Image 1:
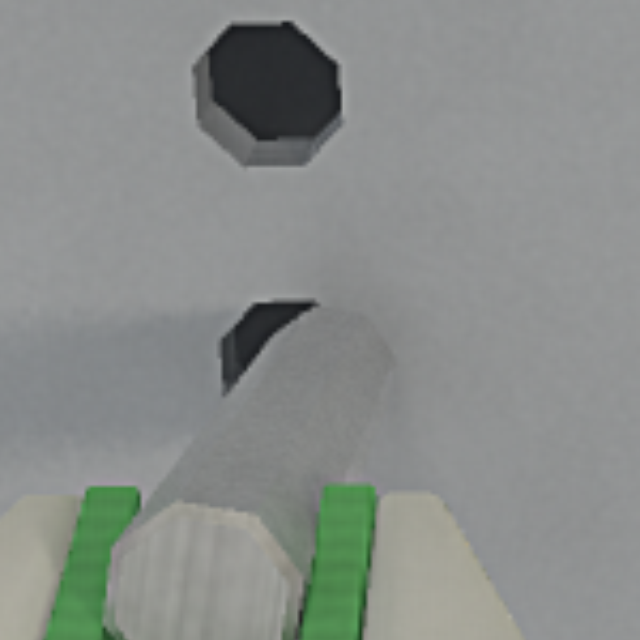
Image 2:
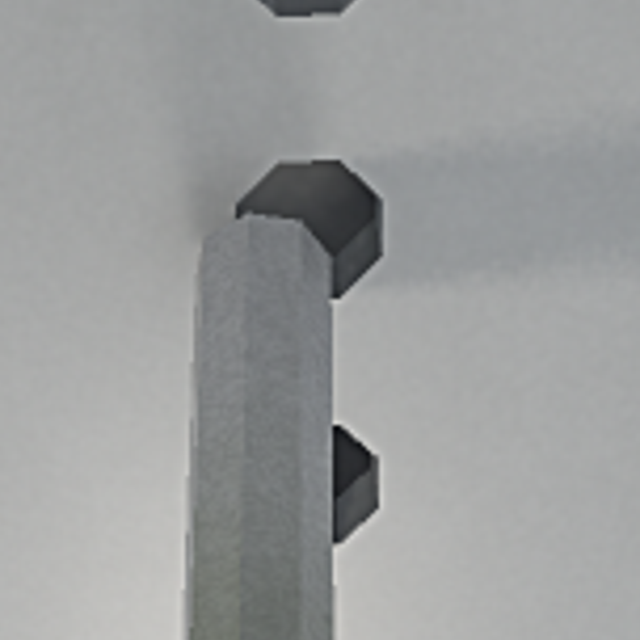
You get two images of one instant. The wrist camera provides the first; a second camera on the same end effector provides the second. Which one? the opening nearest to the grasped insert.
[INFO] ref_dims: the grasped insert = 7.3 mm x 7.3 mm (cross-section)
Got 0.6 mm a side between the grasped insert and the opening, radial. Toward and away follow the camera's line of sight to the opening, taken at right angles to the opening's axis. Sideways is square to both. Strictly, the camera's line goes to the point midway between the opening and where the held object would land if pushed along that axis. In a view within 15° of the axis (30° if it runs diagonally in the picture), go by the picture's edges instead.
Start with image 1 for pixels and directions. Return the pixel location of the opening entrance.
(290, 367)
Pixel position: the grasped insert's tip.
(331, 369)
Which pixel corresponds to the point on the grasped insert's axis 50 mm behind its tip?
(237, 539)
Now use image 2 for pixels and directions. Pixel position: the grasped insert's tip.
(263, 262)
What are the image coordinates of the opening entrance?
(309, 231)
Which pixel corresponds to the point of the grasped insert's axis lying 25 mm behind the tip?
(258, 579)
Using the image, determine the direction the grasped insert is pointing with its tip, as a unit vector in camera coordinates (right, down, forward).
[0.01, -0.81, 0.58]
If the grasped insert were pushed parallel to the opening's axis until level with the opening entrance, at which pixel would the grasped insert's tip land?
(261, 245)
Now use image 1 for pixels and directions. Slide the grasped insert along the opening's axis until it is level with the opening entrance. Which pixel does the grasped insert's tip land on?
(335, 355)
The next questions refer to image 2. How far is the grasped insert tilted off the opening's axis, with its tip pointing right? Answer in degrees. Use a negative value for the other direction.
3.9
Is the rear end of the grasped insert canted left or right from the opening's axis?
Left
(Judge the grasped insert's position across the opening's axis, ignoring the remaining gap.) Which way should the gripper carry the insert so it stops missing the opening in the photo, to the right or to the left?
It should carry it to the right.
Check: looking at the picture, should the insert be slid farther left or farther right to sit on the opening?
Farther right
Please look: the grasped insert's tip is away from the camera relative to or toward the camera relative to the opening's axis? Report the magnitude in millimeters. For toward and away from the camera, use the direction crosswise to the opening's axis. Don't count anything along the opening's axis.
Away, 0.5 mm
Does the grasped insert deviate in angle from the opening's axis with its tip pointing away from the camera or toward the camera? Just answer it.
Toward
